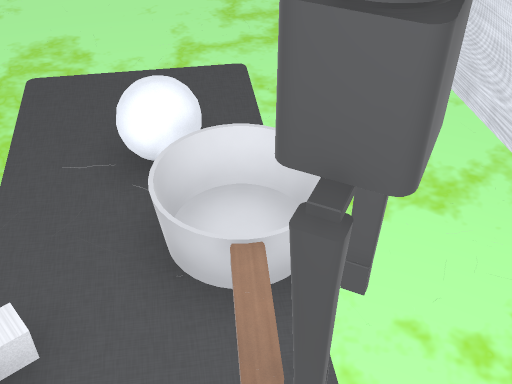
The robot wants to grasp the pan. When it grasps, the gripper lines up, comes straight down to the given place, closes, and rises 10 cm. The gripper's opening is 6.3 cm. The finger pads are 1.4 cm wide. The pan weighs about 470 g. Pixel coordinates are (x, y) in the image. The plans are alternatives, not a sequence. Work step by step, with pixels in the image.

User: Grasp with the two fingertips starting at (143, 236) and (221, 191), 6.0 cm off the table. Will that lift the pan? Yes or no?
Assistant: Way in: clear.
Between the pads: nothing. They close 0.4 cm short of it.
Answer: No

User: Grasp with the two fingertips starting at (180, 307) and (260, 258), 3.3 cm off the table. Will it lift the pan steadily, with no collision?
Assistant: Way in: a finger hits the pan at (264, 236).
Answer: No.
